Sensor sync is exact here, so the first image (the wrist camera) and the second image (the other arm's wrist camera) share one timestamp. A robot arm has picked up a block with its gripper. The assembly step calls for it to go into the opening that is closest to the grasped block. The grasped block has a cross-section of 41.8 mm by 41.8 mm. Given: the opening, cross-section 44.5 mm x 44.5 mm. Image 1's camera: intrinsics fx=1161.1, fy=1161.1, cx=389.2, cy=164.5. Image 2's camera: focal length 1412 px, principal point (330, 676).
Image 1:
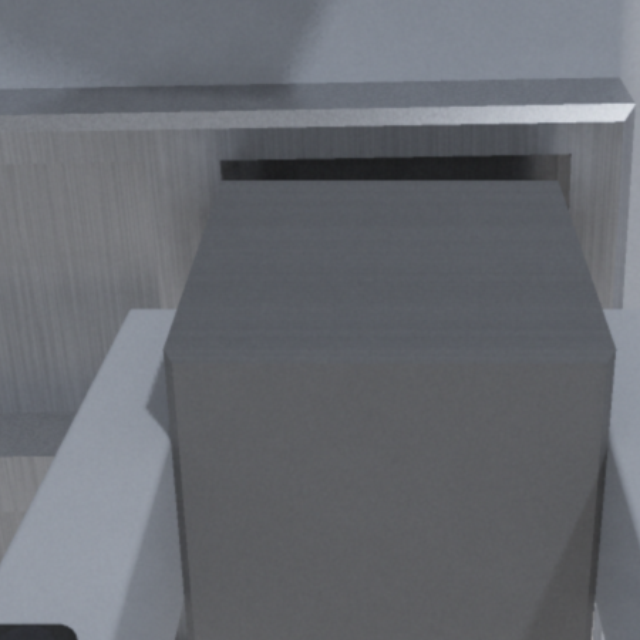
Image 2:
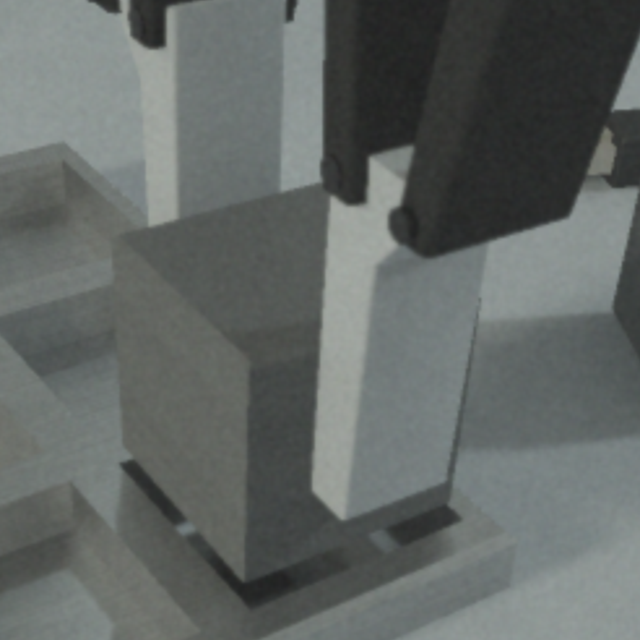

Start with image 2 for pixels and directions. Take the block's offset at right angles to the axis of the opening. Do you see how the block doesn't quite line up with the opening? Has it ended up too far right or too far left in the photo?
It's ended up too far left.

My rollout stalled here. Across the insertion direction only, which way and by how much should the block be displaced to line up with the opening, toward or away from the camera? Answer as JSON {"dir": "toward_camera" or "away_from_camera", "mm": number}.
{"dir": "toward_camera", "mm": 0.7}

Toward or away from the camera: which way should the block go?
Toward the camera

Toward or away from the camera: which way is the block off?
Away from the camera
